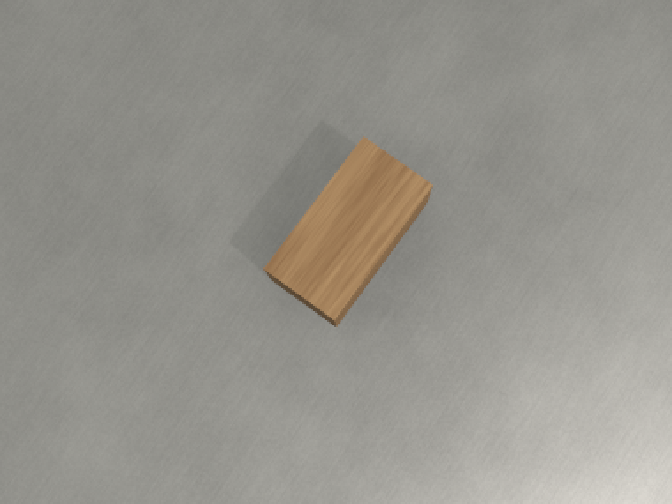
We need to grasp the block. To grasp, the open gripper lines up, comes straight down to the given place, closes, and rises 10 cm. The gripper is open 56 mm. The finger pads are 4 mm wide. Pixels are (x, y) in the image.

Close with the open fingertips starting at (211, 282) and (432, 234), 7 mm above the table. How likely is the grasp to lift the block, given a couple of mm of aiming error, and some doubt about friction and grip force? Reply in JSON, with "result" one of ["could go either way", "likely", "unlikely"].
{"result": "could go either way"}
